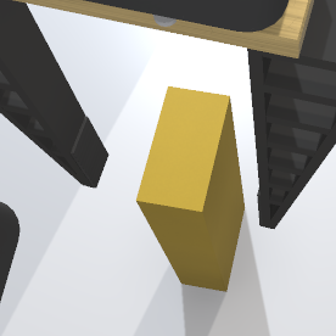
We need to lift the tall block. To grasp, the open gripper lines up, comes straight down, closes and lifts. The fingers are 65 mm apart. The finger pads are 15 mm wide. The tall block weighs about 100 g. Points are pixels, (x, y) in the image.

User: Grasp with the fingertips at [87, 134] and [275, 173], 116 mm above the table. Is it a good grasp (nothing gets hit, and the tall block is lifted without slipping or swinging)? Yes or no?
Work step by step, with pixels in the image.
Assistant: Way in: clear.
Between the pads: nothing. They close 7 mm short of it.
Answer: No
